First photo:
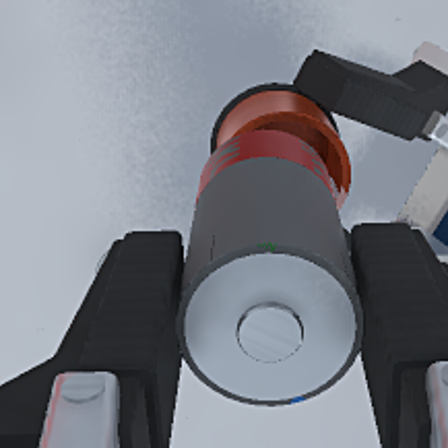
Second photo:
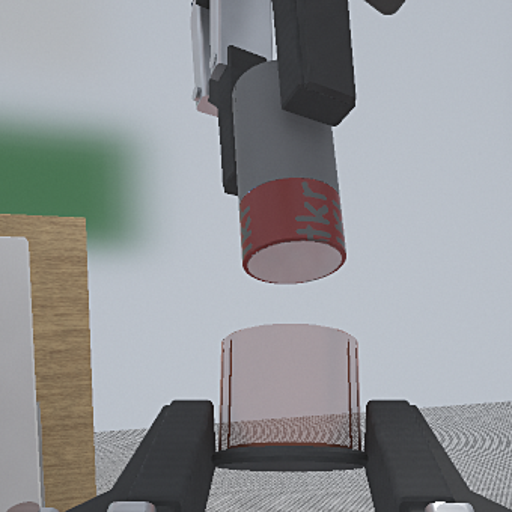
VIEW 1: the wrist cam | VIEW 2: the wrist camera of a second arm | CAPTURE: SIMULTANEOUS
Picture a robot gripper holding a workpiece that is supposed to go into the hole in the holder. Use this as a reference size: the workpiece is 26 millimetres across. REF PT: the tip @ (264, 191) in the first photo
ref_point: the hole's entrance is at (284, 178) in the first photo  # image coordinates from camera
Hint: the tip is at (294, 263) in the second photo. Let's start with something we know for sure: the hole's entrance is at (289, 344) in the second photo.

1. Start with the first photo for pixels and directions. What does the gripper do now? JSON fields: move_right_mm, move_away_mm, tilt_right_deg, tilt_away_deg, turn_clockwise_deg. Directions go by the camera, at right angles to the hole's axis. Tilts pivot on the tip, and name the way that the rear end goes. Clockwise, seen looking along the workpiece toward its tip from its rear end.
{"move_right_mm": 4.7, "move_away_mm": 5.9, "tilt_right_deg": 4, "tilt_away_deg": -3, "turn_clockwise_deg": 0}
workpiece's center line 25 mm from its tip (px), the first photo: (266, 248)
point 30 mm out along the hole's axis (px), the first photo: (298, 225)
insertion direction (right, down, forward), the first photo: [-0.04, -0.32, 0.95]
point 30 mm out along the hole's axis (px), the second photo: (289, 223)
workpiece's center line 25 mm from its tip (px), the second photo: (286, 176)
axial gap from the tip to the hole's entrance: 23 mm
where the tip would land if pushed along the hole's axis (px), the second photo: (294, 353)
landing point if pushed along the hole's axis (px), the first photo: (257, 159)
